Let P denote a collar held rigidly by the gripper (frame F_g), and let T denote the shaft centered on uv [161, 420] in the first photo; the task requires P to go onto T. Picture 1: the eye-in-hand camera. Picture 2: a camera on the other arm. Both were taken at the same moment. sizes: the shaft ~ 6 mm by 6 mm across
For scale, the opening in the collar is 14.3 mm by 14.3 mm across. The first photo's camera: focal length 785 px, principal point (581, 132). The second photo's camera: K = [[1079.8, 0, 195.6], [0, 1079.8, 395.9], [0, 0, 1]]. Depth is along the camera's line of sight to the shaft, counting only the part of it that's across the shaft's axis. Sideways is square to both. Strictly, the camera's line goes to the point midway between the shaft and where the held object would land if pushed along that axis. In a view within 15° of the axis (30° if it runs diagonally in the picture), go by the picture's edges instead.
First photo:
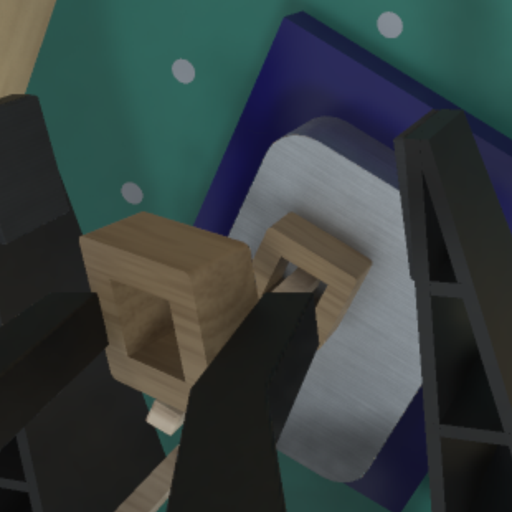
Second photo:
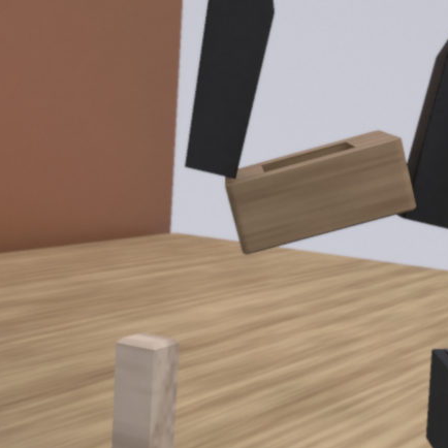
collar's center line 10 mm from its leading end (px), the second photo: (307, 160)
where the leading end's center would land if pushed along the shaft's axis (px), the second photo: (315, 299)
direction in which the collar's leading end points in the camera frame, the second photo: [0.27, 0.93, 0.27]
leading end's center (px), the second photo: (322, 221)

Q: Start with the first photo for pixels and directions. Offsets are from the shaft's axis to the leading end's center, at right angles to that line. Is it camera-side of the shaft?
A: Yes.

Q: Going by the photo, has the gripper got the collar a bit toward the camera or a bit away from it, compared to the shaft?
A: A bit toward the camera, 43 mm.
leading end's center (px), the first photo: (206, 298)
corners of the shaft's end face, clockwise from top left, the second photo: (122, 337), (143, 332), (173, 338), (152, 343)

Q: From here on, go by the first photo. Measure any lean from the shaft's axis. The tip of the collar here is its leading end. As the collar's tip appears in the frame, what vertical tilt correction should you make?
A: Tip tilted up

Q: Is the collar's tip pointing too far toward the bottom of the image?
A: Yes
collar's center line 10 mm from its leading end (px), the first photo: (150, 328)

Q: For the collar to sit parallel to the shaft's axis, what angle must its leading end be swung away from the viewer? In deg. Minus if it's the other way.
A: 15

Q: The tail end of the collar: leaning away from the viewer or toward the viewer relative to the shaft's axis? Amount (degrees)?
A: away, 15°
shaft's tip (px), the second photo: (148, 338)
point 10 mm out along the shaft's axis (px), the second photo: (151, 261)
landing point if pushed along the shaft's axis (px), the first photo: (249, 262)

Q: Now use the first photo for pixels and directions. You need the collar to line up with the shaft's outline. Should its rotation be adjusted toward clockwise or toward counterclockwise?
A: It should be adjusted toward clockwise.

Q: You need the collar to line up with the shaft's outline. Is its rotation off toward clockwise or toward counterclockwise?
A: It's off toward counterclockwise.

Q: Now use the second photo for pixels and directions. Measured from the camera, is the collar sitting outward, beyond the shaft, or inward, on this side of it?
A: Outward

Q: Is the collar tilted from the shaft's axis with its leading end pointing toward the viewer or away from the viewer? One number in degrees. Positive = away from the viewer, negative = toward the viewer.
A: 2

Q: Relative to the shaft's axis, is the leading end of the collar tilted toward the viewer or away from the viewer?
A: away
